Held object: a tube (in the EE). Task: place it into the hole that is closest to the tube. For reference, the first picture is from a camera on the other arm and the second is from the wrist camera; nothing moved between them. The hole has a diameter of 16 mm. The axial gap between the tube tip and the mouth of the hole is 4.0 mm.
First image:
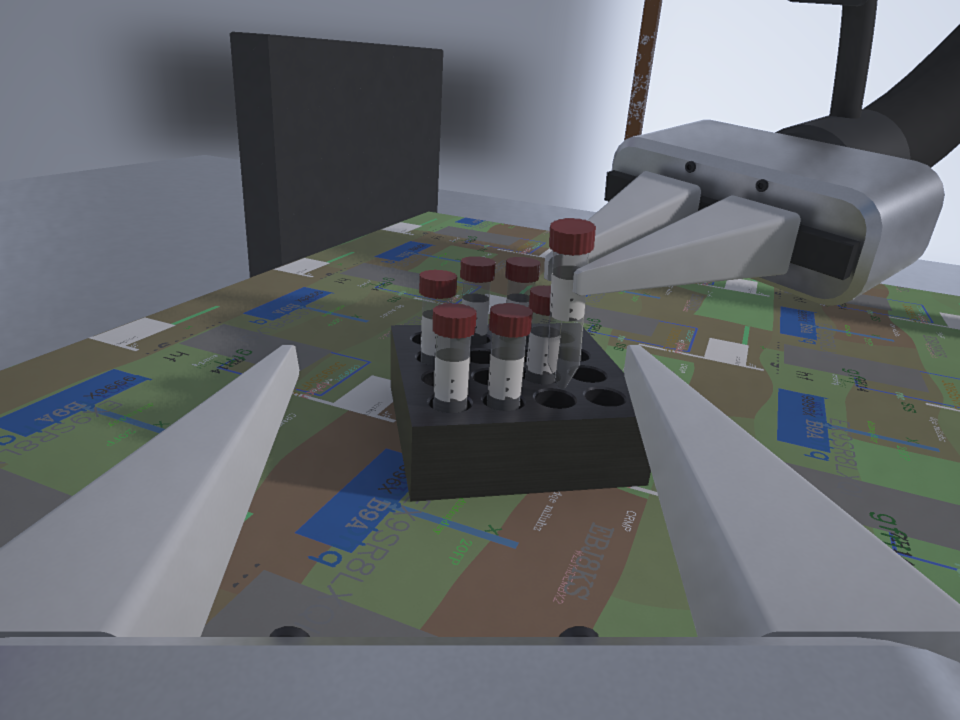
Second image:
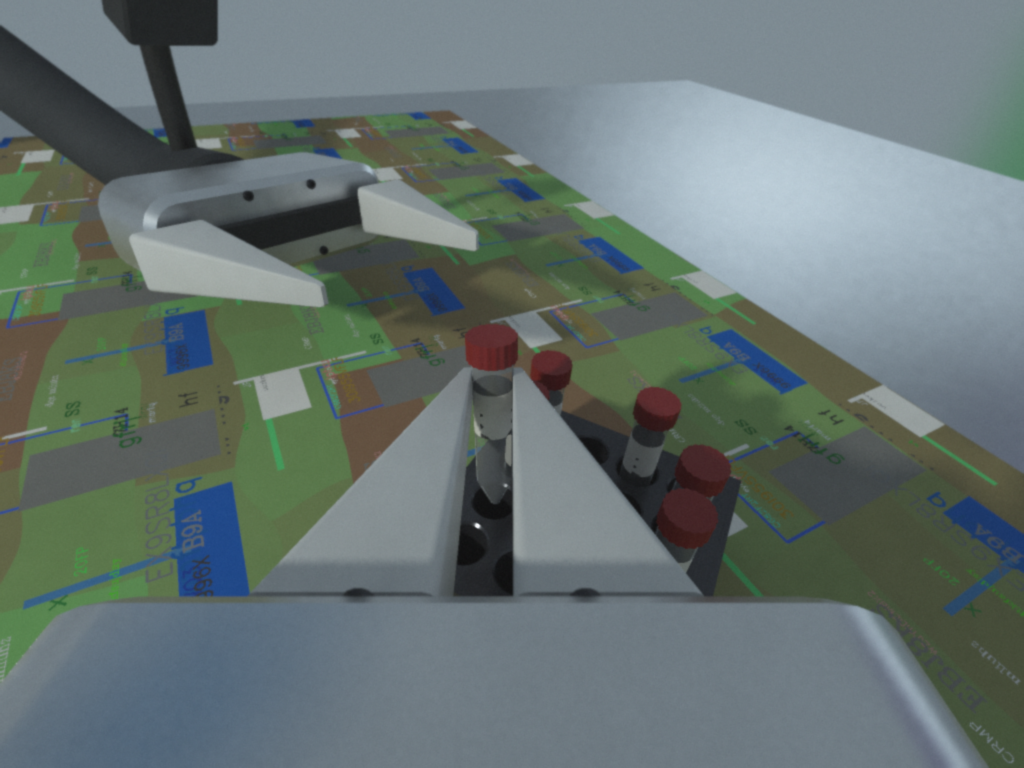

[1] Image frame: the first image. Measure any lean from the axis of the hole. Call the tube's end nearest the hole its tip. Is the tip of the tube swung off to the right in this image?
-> Yes.
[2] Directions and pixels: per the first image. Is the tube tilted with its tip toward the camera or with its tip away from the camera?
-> It's tilted 8.2° with its tip away from the camera.
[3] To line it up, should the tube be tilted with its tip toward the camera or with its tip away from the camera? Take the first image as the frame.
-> Tilt it 8.2° with its tip toward the camera.
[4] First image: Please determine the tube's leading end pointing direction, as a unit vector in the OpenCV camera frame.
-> [0.01, 0.84, 0.54]
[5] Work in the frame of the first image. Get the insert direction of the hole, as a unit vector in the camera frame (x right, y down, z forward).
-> [-0.07, 0.91, 0.42]
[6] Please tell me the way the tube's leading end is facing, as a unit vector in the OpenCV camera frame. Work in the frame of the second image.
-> [0.00, 0.85, 0.53]
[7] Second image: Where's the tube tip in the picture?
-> (495, 500)
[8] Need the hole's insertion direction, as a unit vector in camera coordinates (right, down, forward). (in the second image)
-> [-0.06, 0.77, 0.64]
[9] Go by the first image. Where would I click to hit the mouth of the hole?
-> (555, 398)
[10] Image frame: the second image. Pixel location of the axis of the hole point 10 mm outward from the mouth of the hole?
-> (495, 482)
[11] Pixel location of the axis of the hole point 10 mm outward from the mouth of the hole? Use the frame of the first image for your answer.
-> (557, 375)
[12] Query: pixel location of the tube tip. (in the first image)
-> (562, 386)
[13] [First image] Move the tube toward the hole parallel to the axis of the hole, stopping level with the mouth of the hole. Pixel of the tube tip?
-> (560, 395)
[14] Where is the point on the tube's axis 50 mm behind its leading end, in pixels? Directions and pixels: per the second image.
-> (492, 383)
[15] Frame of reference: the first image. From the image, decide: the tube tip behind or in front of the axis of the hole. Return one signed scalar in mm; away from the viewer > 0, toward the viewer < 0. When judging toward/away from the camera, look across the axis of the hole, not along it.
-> +2.8
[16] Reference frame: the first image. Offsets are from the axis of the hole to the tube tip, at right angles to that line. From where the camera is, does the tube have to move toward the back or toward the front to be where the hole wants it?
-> front
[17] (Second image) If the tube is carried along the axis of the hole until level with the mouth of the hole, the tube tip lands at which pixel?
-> (494, 507)
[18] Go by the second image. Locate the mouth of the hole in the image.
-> (494, 500)
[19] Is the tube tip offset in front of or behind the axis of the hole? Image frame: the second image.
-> in front
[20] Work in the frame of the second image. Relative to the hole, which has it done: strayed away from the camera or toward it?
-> toward
